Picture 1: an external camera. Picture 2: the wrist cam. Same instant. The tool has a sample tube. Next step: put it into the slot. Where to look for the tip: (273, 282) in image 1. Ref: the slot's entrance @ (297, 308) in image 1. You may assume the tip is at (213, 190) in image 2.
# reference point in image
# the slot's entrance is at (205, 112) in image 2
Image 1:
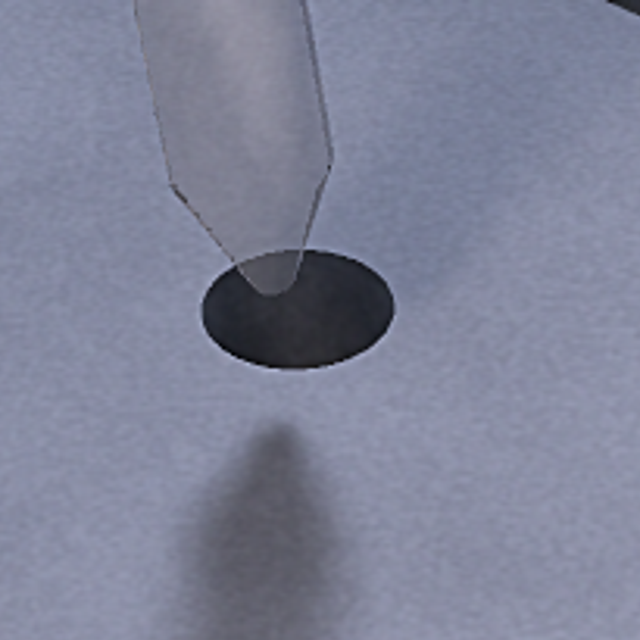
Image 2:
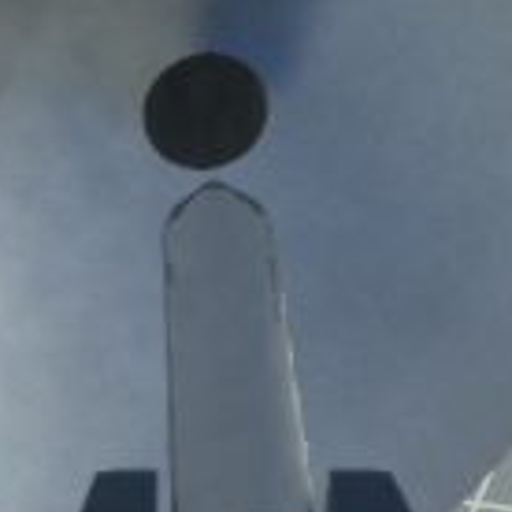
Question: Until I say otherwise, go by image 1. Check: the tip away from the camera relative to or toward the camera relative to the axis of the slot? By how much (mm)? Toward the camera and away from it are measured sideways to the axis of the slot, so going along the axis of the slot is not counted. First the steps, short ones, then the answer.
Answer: Image 1: tip at (273, 282), slot at (297, 308)
Image 2: tip at (213, 190), slot at (205, 112)
Let g be the gap along the axis, d the offset away from image 1's camera, and s the offset to the right in image 1
s ≈ -1.5 mm
In image 1 it looks 1.7 mm out along the axis: 0.79 g + 0.62 d = 1.7
In image 2 it looks 7.3 mm out along the axis: 0.43 g - 0.9 d + 0.1 s = 7.3
Solving: g = 6.3 mm, d = -5.3 mm
=> Toward, 5.3 mm
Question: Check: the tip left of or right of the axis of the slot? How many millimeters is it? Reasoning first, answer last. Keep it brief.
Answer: Tip at (273, 282), slot at (297, 308)
Gap along the axis ≈ 6.3 mm
Pushed straight in, it lands at (277, 360)
Its miss has a component of 22.7 px left
Scale that way ≈ 15.5 px/mm
Offset = 22.7 / 15.5 = 1.5 mm
=> Left, 1.5 mm
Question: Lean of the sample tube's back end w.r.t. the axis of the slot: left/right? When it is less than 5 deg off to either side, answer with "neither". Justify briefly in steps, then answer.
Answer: Tip at (273, 282)
10 mm back along its center line: (249, 155)
If it were straight, that would be at (268, 154)
The difference has a component of 19.4 px left
At about 16.19 px/mm, that's 19.4 / 16.19 = 1.2 mm
Its back end leans asin(1.2 / 10) = 7° that way, so its tip points right
=> Left
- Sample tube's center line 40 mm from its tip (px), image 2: (235, 433)
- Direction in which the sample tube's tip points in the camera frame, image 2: [0.00, -0.52, 0.85]
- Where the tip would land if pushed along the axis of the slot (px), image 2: (203, 162)
